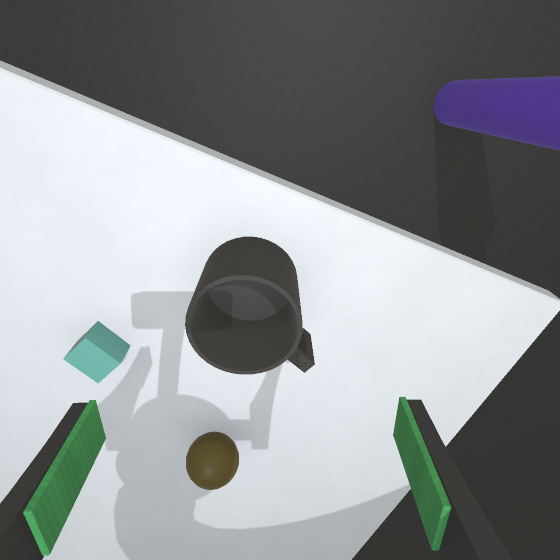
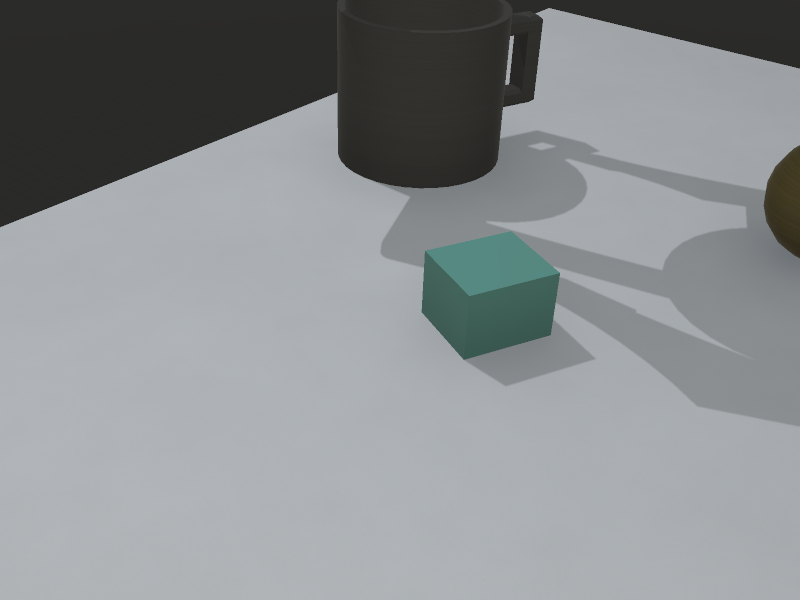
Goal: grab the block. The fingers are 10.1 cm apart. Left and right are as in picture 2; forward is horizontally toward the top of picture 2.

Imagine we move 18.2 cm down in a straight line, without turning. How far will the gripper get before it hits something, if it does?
All the way
